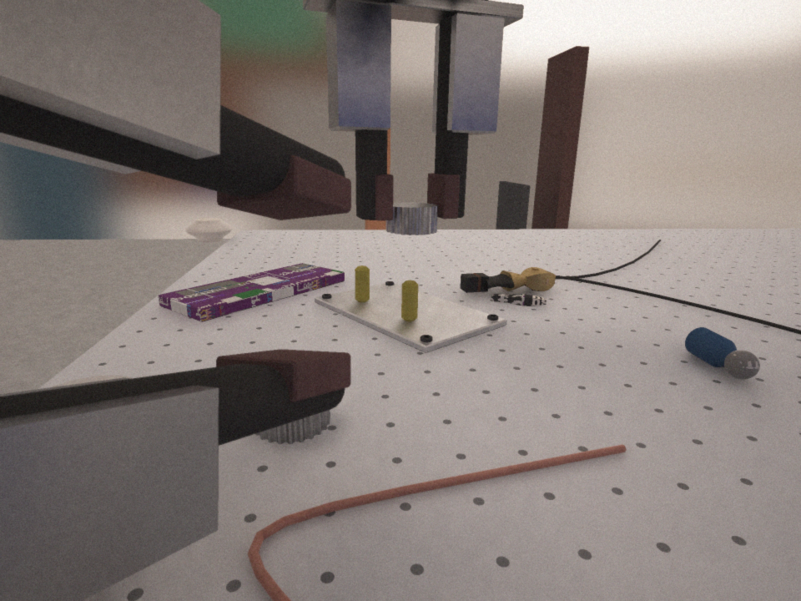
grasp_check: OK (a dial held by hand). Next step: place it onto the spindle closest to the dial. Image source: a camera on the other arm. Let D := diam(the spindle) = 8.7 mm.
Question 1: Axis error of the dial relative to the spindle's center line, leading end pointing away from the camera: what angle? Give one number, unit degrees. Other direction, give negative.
0
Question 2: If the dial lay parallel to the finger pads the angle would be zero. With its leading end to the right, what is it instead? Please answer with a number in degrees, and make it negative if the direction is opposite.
0
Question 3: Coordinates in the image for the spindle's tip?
(410,281)
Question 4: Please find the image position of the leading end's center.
(411,231)
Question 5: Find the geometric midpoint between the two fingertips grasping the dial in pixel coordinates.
(410,216)
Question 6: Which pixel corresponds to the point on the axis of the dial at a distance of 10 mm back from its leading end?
(411,211)
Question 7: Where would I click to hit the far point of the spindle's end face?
(410,280)
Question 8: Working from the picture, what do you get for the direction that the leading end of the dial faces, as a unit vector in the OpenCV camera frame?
[-0.02, 0.96, 0.30]
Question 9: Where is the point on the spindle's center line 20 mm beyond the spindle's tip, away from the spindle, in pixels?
(411,243)
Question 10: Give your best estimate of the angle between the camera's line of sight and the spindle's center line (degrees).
75 degrees
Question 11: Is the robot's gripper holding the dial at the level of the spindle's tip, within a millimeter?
No
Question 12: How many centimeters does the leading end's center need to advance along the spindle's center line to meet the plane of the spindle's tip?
2.65 cm
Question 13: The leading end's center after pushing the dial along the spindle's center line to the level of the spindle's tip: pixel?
(410,281)
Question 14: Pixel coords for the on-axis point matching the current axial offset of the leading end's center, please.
(411,231)
